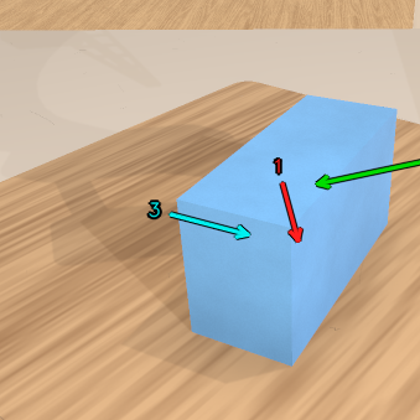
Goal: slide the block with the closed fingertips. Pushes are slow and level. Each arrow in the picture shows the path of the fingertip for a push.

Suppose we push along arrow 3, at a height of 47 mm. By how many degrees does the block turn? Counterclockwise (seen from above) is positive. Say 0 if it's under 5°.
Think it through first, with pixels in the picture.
The push goes from [171, 214] to [247, 234].
In the picture, it goes mostly right.
The center of mass is at [300, 213]. Projected to the push's height, it's at [300, 192].
The push's line passes below the center of mass.
Pushing right, below the center of mass, turns it counterclockwise.
Answer: 19
